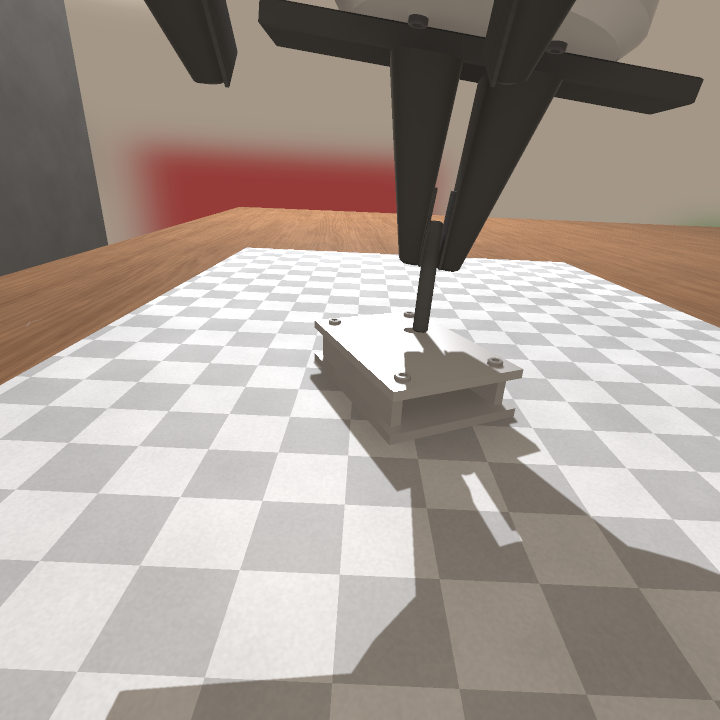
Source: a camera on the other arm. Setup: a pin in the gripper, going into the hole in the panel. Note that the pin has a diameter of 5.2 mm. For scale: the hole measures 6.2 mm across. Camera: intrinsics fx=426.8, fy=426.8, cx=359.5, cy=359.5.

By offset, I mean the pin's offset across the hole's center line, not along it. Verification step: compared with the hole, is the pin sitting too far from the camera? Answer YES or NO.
NO
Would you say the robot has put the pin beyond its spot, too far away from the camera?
No
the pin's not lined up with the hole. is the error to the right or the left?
to the right
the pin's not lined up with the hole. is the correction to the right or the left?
to the left
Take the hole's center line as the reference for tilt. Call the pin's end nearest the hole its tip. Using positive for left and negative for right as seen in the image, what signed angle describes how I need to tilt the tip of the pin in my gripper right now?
-2°
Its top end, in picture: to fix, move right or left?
left
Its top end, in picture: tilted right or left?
right
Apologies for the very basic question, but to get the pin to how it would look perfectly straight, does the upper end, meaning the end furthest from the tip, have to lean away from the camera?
No
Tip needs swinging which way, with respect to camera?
Away from the camera.
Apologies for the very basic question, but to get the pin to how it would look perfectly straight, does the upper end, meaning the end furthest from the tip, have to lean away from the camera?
No
